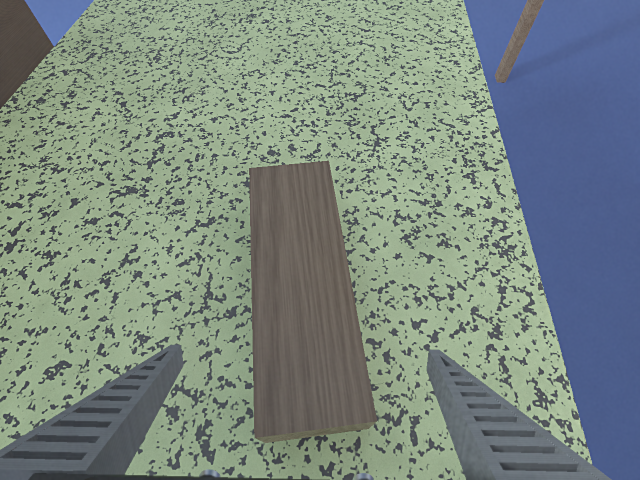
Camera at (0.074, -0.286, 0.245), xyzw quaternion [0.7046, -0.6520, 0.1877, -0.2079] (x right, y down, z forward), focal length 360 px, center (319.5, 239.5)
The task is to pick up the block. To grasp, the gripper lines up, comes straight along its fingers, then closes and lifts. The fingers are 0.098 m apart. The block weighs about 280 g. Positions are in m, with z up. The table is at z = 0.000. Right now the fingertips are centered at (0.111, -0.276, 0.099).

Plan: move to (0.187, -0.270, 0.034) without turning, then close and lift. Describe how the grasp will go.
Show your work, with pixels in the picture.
Open fingertips: (237, 265) and (384, 267)
Their height above the table: 0.034 m
Way in: clear.
The fingers overlap it by 0.017 m from their tips.
Width at the pads: 0.064 m
Once gripped, the pads press on it about 5° from head-on.
Weight: about 280 g
Center of mass: (301, 282)
The pads can hold that.
Answer: It's held firmly, and lifts cleanly.
